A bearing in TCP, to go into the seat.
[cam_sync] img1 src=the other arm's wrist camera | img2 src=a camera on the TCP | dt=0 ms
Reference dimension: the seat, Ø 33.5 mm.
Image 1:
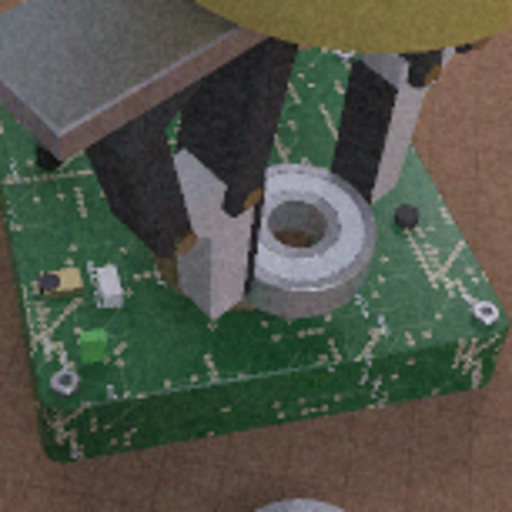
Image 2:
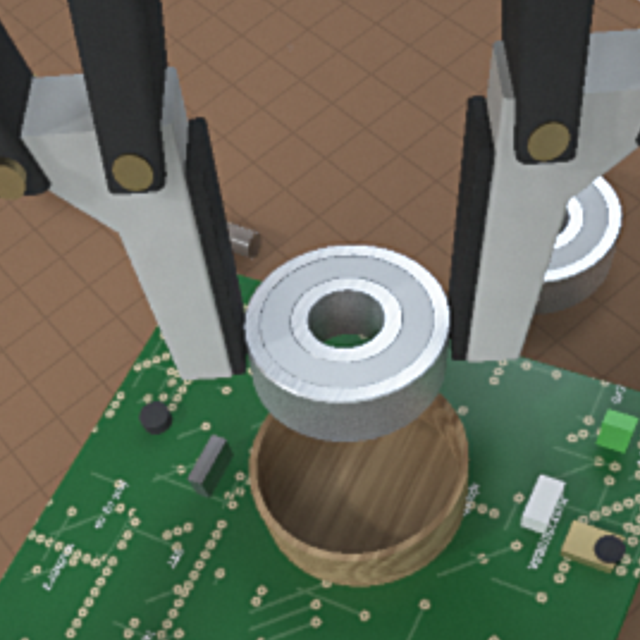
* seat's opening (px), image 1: (234, 214)
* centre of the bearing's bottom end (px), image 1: (292, 252)
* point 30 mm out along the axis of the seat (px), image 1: (246, 110)
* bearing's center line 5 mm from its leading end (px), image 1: (295, 238)
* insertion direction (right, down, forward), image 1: [-0.06, 0.75, 0.66]
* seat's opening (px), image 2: (356, 459)
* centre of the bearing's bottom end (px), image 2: (348, 362)
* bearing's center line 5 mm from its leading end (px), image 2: (347, 341)
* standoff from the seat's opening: 2.2 mm
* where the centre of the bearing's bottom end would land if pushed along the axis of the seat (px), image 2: (350, 370)
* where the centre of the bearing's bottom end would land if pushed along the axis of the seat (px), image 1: (291, 259)
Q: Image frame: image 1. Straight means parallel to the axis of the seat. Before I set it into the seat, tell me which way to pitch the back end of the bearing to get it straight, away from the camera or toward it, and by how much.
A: Away from the camera by 7.3°
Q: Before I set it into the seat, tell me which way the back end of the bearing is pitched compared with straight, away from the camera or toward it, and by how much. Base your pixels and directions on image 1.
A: Toward the camera by 7.3°
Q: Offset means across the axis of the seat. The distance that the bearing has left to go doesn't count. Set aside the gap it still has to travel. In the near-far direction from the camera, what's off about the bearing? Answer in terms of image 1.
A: It's too near the camera.
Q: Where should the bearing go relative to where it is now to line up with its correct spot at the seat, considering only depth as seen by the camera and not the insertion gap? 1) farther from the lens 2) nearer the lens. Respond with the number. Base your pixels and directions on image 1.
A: 1
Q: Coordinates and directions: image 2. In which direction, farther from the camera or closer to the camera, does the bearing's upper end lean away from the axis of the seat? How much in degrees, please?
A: farther, 4.2°
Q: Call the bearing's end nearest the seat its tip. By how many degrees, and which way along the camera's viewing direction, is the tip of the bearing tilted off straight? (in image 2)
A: 4.2° toward the camera
